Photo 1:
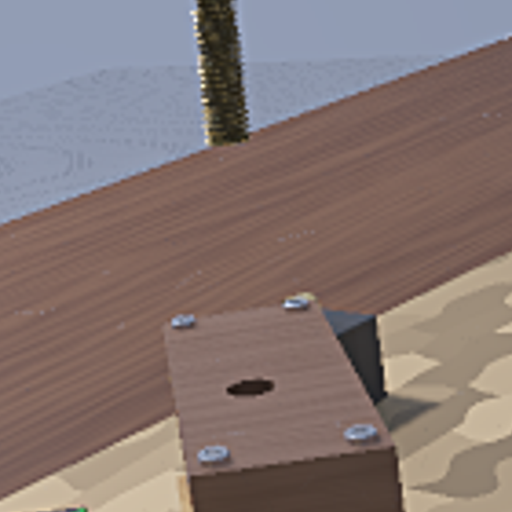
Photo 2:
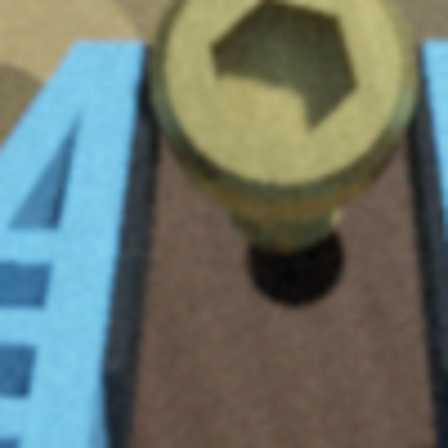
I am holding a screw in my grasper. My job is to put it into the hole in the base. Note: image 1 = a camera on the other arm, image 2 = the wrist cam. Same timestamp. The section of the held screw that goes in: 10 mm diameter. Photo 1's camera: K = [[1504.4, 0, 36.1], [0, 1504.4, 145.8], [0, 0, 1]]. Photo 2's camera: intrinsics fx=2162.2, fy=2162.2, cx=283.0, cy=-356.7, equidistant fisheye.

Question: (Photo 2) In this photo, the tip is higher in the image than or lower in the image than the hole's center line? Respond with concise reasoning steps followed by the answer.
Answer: Tip at [283, 191], hole at [295, 258]
Gap along the axis ≈ 54.4 mm
Pushed straight in, it lands at [299, 286]
Its miss has a component of 28.3 px toward the bottom of the picture
Scale that way ≈ 9.38 px/mm
Offset = 28.3 / 9.38 = 3.0 mm
Answer: Lower
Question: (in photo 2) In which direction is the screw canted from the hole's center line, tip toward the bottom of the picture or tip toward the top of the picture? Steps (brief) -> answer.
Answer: Tip at [283, 191]
30 mm back along its center line: [283, 126]
If it were straight, that would be at [270, 108]
The difference has a component of 18.4 px toward the bottom of the picture
At about 14.59 px/mm, that's 18.4 / 14.59 = 1.3 mm
Its rear end leans asin(1.3 / 30) = 2° that way, so its tip points toward the top of the picture
Answer: Up
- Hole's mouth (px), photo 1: [251, 387]
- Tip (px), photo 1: [228, 142]
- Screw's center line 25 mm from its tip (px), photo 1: [216, 24]
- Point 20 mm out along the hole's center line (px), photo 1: [237, 299]
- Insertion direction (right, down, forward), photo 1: [0.17, 0.97, 0.17]
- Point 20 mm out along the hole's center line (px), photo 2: [290, 226]
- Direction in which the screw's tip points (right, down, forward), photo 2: [0.00, 0.39, 0.92]
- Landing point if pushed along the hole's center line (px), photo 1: [265, 386]
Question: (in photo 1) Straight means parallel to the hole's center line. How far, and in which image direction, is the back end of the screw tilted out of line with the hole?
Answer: 3° to the right
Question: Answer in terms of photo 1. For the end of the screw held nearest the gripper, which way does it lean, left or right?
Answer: right
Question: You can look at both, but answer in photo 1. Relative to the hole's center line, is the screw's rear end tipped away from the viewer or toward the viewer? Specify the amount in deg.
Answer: Away, 1 deg
